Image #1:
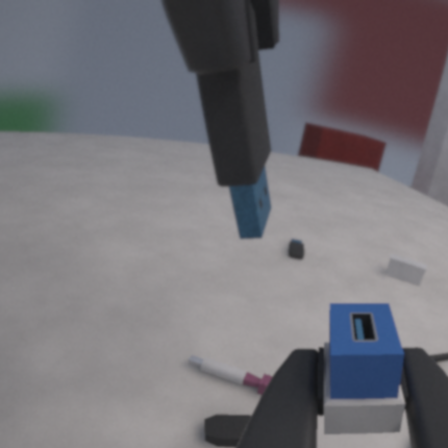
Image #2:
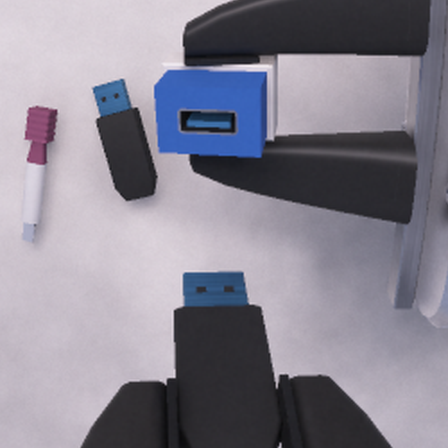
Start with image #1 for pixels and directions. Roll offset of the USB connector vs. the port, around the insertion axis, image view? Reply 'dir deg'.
cw 2.9
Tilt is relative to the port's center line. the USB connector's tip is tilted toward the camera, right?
no
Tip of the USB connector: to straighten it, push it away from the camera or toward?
Toward
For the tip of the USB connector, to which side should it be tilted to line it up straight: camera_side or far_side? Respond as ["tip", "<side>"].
["tip", "camera_side"]
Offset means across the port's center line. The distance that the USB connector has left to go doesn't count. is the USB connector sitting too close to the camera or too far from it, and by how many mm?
too close to the camera, 4.9 mm
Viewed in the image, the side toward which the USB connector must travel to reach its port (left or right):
Right
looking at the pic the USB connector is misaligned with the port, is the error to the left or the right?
to the left
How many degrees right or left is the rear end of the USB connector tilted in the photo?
4.2° left.
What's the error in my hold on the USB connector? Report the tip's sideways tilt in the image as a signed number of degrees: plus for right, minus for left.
4.2°
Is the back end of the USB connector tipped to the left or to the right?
left
